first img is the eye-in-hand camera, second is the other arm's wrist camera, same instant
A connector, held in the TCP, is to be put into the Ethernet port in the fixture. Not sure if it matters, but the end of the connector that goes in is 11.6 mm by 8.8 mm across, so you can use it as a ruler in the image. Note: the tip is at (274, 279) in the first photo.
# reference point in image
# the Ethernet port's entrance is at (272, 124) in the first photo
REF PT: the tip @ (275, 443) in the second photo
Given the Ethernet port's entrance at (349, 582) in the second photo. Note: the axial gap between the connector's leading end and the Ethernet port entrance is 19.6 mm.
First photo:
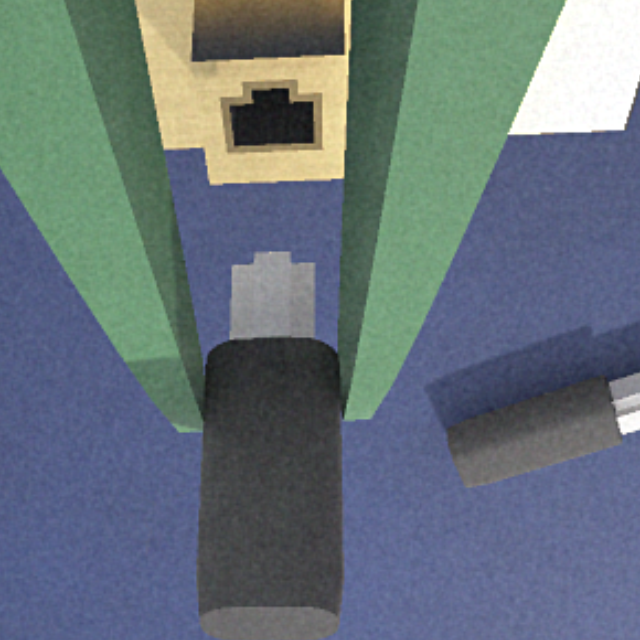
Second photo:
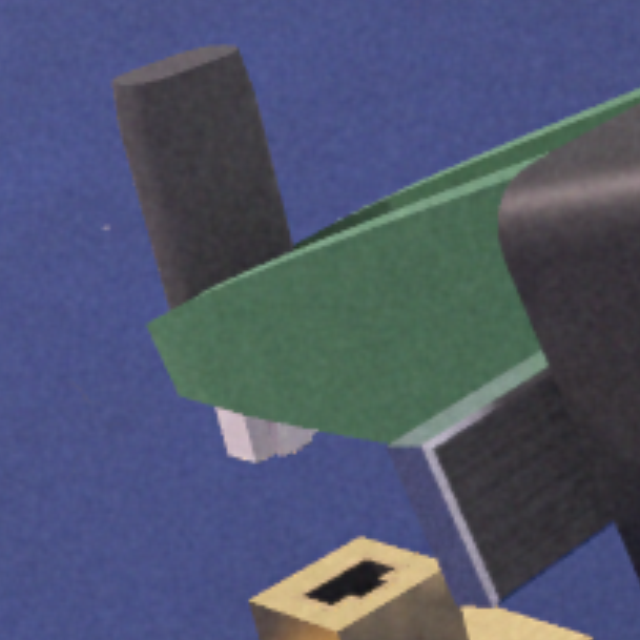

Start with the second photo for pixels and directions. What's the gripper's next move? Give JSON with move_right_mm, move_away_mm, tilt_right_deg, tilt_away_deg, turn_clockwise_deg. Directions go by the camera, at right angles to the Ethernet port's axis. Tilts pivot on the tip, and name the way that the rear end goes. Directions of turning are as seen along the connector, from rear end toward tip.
{"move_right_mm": 4.9, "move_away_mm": -8.1, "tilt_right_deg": 0, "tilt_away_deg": 0, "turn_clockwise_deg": -1}
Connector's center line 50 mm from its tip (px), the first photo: (270, 592)
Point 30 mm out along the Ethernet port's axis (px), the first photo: (271, 289)
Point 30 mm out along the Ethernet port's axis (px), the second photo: (297, 385)
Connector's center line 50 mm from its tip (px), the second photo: (184, 97)
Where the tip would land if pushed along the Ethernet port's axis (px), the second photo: (309, 568)
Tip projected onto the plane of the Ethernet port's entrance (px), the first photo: (275, 178)
